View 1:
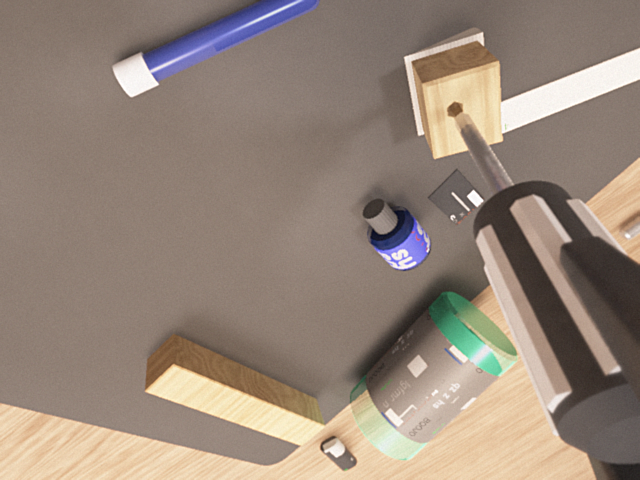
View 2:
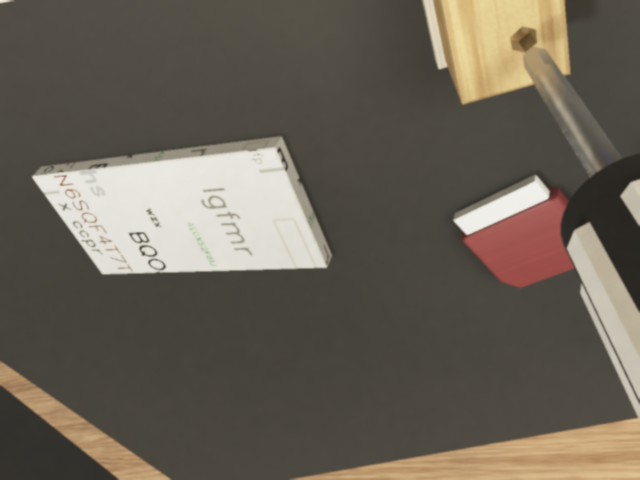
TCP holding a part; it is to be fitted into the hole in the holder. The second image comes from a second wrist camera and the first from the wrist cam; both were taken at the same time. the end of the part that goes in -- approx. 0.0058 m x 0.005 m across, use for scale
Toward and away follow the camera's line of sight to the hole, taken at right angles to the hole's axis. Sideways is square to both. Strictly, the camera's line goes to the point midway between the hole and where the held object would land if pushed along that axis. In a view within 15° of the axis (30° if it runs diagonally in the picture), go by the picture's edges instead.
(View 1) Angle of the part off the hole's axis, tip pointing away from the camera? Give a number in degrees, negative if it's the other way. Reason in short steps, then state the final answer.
Tip at (461, 119)
50 mm back along its center line: (509, 199)
If it were straight, that would be at (508, 199)
The difference has a component of 0.6 px farther from the camera
At about 2.95 px/mm, that's 0.6 / 2.95 = 0.2 mm
Its rear end leans asin(0.2 / 50) = 0° that way
So: 0
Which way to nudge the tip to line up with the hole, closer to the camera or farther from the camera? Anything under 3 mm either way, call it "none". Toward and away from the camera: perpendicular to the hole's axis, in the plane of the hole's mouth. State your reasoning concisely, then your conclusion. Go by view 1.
View 1: tip at (461, 119), hole at (455, 109)
View 2: tip at (534, 57), hole at (524, 40)
Let g be the gap along the axis, d the offset away from view 1's camera, and s the offset to the right in view 1
s ≈ 0.2 mm
In view 1 it looks 4.1 mm out along the axis: 0.46 g + 0.89 d = 4.1
In view 2 it looks 4.5 mm out along the axis: 0.47 g - 0.88 d - 0.02 s = 4.5
Solving: g = 9.3 mm, d = -0.2 mm
So: none
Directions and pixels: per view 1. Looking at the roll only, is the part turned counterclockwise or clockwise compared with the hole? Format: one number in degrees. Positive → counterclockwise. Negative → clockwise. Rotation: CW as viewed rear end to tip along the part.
0
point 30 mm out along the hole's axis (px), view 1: (477, 147)
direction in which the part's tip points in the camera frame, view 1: [0.02, -0.64, 0.77]
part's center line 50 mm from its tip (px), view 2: (615, 182)
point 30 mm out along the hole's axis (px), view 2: (562, 99)
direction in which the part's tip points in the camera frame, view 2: [-0.01, -0.63, 0.78]
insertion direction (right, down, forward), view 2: [-0.01, -0.63, 0.78]
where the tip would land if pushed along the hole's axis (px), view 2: (523, 41)
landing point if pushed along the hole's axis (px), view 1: (455, 109)
